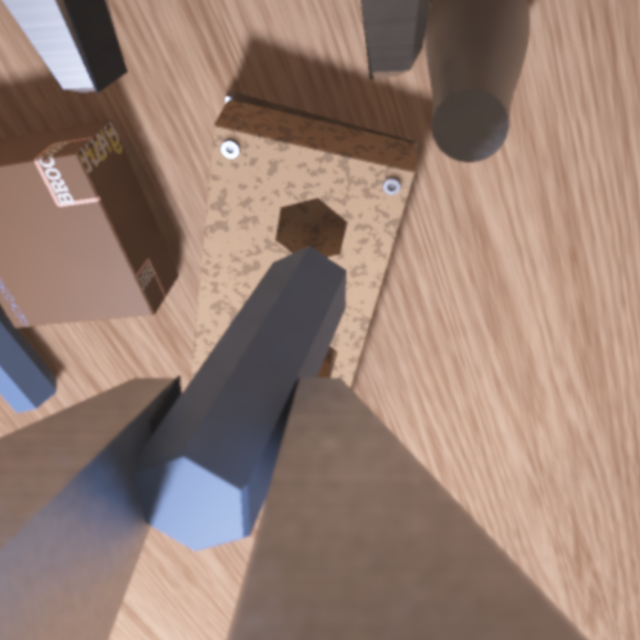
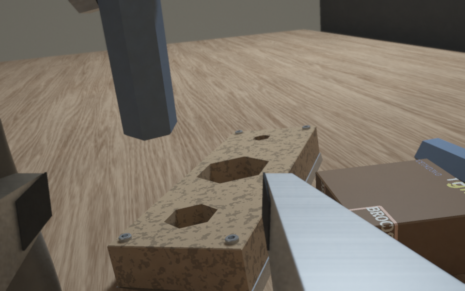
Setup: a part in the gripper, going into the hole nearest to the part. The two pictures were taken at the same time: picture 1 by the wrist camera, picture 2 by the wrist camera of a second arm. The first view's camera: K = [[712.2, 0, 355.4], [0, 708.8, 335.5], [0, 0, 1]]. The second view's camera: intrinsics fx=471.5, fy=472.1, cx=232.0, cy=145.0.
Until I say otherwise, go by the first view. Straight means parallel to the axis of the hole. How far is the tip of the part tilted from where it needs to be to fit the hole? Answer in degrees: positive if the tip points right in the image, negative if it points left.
+8°
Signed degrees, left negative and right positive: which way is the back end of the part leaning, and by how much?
-8°
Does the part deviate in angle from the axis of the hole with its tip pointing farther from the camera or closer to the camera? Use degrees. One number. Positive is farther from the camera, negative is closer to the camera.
8
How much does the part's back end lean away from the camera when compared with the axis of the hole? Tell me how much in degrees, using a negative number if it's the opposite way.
-8
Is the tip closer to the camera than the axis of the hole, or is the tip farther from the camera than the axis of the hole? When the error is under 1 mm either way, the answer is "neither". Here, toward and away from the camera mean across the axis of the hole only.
Closer
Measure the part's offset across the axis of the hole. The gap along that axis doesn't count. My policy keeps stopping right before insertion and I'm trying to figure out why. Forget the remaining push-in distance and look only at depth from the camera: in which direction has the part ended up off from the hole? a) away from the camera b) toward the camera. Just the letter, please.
b
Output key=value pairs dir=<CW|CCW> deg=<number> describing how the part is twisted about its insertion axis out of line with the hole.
dir=CCW deg=11
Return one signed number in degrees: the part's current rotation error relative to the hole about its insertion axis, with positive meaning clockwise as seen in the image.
-11
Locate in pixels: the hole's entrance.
(311,231)
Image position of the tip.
(310,284)
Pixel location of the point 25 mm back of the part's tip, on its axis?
(283,332)
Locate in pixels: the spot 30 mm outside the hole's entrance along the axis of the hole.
(297,288)
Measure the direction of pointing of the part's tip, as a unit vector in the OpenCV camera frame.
[0.18, -0.49, 0.85]
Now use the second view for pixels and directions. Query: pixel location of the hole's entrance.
(191,215)
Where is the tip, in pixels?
(151,129)
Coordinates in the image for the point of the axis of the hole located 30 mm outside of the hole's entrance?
(177,150)
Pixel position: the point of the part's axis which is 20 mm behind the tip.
(143,80)
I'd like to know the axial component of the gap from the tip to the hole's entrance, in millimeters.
42.6
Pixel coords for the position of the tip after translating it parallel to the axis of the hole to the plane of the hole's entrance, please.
(173,228)
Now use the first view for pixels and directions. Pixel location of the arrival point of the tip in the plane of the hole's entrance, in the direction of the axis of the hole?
(327,200)
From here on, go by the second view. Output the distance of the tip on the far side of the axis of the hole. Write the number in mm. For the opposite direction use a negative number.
-8.6
